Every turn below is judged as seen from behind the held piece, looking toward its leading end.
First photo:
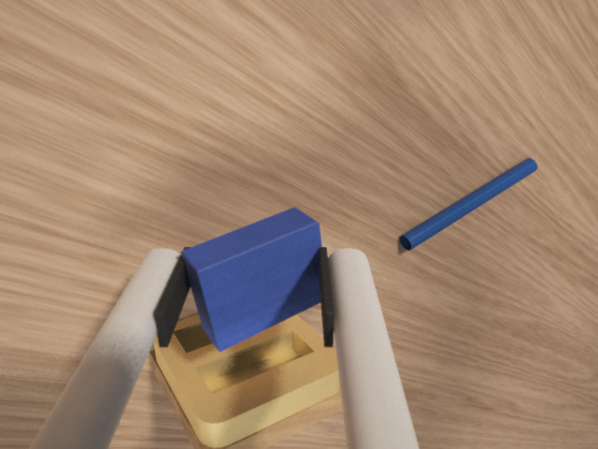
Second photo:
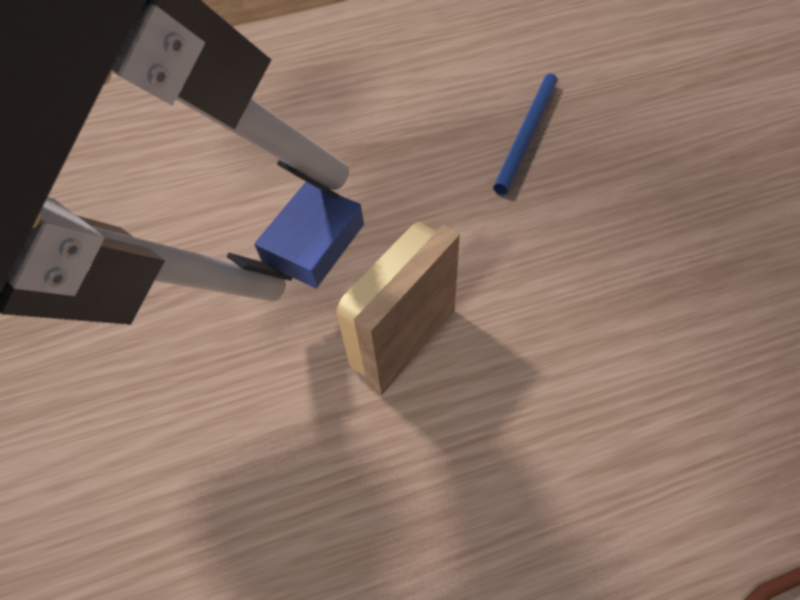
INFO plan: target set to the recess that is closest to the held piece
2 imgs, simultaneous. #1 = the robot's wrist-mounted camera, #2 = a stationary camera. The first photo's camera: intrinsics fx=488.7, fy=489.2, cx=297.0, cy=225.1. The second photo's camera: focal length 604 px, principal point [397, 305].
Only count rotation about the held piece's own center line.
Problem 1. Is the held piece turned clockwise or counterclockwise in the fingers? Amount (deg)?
counterclockwise, 31°
